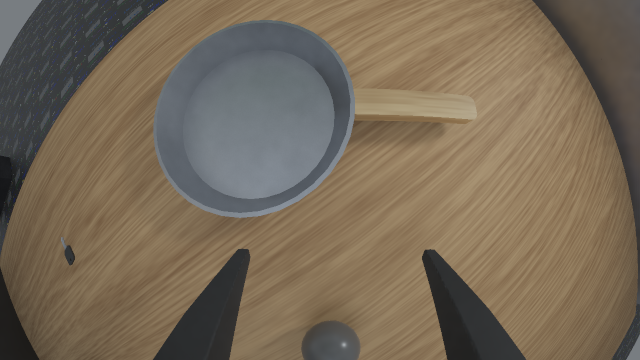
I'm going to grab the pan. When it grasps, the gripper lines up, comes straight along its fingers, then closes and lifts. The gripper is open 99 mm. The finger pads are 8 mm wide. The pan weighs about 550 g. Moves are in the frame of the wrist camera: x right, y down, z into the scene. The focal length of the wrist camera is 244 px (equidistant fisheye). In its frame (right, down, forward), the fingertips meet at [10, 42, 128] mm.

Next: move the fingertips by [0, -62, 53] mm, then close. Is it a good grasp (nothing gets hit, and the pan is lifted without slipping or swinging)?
No.
